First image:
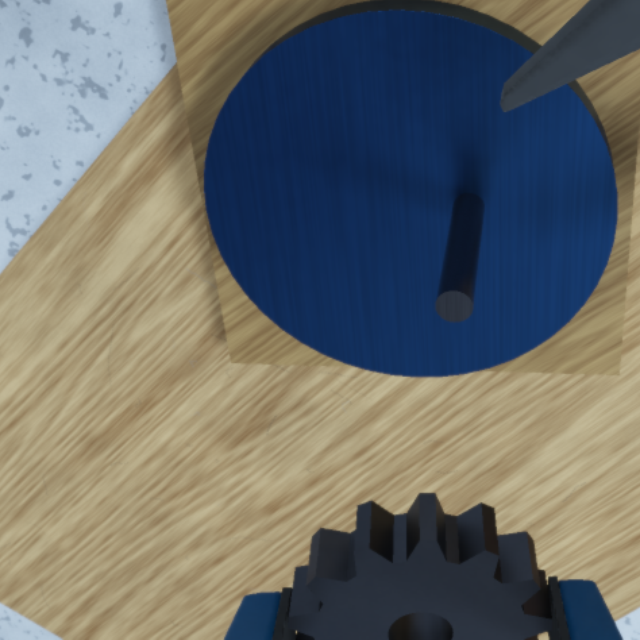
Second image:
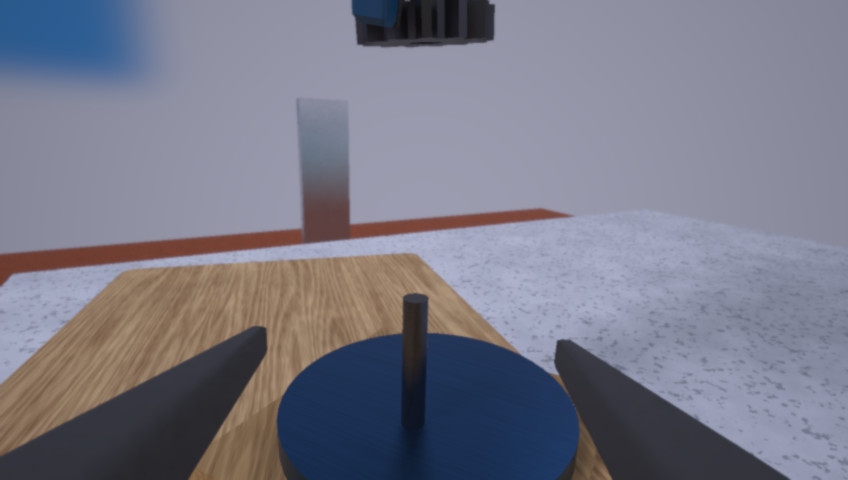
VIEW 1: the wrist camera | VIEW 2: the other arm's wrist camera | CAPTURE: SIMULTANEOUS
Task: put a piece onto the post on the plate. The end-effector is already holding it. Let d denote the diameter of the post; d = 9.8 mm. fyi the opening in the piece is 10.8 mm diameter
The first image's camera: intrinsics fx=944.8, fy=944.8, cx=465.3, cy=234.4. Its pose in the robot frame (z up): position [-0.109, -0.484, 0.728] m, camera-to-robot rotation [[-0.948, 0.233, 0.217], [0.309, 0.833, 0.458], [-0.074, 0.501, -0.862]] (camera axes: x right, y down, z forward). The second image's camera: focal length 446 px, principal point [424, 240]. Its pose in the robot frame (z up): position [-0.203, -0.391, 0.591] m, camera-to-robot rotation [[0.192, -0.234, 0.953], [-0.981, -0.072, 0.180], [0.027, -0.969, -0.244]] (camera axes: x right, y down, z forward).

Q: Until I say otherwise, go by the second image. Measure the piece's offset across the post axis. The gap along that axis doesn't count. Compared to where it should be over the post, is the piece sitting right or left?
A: right
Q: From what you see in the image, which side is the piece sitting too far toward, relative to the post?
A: The right
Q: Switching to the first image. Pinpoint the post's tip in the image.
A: [454, 306]
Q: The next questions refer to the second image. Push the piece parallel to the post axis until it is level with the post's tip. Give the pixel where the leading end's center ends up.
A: [418, 300]
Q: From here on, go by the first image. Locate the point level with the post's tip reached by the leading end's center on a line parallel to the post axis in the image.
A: [460, 299]
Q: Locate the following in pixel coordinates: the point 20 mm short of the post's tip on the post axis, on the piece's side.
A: [447, 354]
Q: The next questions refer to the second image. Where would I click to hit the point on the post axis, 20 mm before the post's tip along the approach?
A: [417, 246]
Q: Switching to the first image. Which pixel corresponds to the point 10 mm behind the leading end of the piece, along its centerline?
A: [420, 633]
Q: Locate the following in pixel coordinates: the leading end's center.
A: [420, 584]
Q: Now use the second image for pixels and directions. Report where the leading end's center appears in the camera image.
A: [425, 43]
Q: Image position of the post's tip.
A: [415, 297]
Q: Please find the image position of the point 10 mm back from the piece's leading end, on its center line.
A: [424, 8]
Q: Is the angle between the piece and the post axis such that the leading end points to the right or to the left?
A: Right
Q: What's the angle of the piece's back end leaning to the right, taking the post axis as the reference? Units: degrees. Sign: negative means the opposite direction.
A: -3
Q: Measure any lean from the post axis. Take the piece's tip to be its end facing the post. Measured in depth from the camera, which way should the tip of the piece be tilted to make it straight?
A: Toward the camera
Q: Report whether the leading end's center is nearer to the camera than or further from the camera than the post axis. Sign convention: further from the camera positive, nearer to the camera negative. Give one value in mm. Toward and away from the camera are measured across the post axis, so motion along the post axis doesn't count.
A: -2.5
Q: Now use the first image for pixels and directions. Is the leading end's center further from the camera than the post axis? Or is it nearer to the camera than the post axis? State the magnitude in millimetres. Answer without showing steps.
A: Nearer, 2.4 mm
